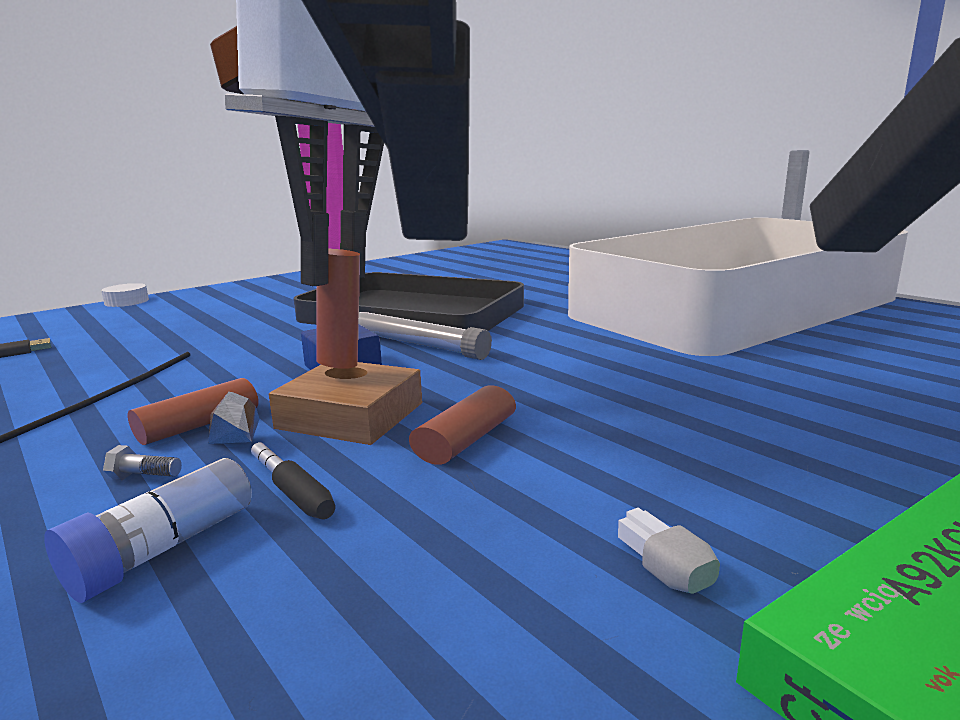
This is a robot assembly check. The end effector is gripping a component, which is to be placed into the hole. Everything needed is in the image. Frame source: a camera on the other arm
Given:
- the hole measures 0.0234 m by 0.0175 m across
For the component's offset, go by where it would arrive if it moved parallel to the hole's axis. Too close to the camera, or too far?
Too close.
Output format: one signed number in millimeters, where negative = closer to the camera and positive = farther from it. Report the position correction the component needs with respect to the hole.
6.2
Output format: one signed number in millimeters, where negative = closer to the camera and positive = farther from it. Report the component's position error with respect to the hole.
-6.2
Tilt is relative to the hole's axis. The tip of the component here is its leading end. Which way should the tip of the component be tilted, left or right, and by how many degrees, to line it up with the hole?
Right, 6 degrees
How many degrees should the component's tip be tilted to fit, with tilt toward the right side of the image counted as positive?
6°
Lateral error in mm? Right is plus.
-4.0 mm
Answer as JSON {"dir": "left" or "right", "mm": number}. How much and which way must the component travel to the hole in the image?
{"dir": "right", "mm": 4.0}
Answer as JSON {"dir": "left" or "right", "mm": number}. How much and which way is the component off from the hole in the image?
{"dir": "left", "mm": 4.0}
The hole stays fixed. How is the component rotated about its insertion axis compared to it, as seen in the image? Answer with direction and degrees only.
clockwise 8 degrees
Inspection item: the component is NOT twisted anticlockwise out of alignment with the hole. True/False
True
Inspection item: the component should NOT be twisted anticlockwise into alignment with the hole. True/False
False
